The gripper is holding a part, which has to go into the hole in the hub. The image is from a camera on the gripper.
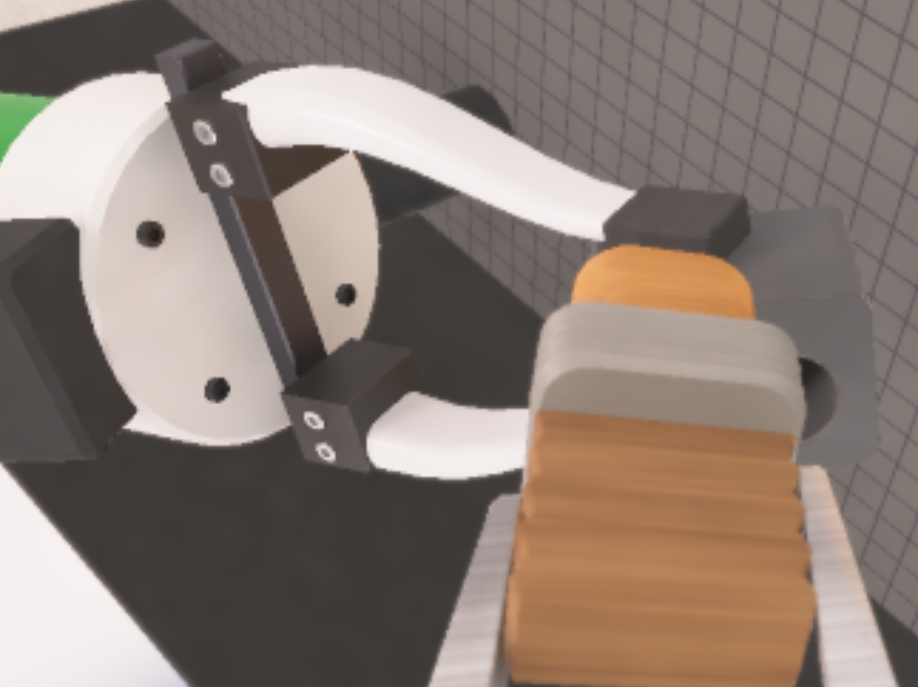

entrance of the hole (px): (755, 407)
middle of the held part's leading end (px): (664, 295)
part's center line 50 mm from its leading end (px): (662, 526)
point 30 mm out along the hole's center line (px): (767, 530)
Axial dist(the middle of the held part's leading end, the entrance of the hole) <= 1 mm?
no
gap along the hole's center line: 6.6 mm
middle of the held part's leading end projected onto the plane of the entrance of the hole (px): (664, 273)
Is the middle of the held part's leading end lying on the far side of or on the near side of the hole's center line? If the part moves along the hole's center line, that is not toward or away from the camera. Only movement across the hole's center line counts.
near side
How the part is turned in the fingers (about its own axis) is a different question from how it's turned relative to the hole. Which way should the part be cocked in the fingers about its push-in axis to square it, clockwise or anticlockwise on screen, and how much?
anticlockwise, 13°
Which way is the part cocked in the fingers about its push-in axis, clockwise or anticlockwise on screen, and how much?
clockwise, 13°
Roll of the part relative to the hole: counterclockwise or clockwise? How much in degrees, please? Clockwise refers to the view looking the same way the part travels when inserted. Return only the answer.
clockwise, 16 deg
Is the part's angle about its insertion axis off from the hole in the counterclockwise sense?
No.
